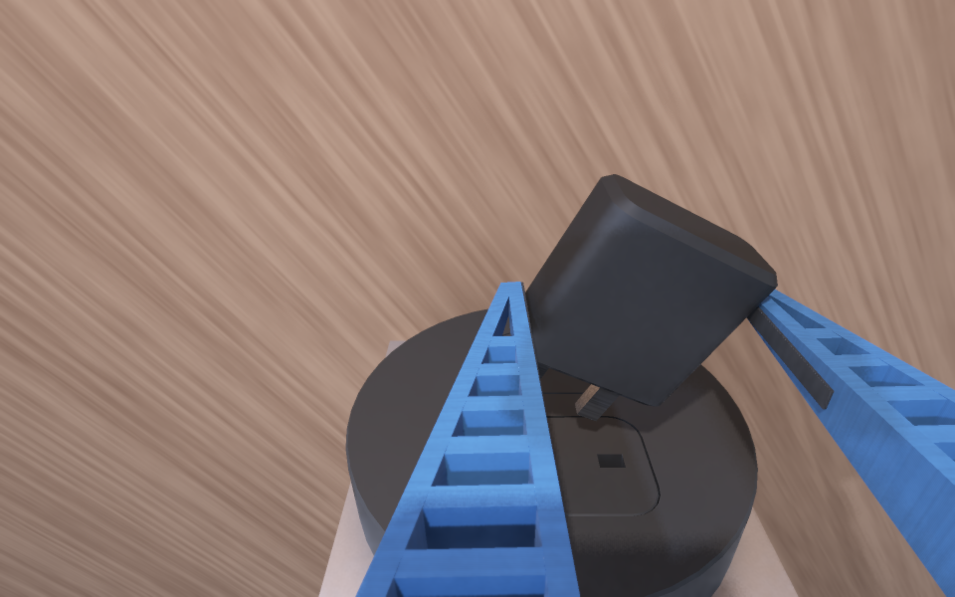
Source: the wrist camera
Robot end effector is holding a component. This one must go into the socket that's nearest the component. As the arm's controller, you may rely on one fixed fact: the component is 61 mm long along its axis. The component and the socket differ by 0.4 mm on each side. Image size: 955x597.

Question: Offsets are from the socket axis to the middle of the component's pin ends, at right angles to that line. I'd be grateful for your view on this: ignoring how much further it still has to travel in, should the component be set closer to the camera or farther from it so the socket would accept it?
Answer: closer
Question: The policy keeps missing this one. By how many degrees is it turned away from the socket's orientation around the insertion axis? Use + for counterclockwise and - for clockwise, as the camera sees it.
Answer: 2°
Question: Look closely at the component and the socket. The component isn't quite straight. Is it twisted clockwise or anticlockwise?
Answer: anticlockwise
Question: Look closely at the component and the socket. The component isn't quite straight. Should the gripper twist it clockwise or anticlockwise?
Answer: clockwise
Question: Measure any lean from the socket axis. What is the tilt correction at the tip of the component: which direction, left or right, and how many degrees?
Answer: Right, 28°
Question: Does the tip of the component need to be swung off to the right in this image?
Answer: Yes.
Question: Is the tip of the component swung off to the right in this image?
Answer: No.
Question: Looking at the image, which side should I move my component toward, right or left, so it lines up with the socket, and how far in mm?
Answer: Right, 7.2 mm
